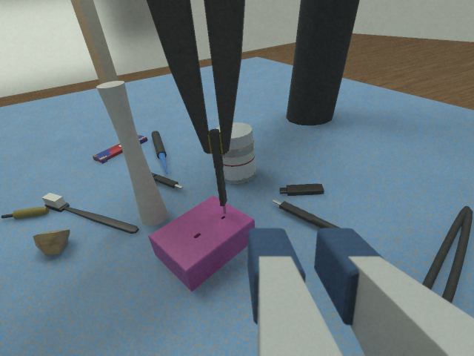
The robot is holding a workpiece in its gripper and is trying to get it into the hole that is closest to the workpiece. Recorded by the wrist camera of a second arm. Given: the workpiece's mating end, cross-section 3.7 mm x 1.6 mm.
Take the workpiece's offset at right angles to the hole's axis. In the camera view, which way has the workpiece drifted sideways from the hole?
To the right
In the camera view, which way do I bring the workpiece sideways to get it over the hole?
To the left
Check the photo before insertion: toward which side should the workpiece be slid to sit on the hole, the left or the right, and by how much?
The left, 2.0 mm
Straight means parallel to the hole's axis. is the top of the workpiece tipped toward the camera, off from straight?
no
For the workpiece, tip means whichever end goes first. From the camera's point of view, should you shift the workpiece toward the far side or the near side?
The near side
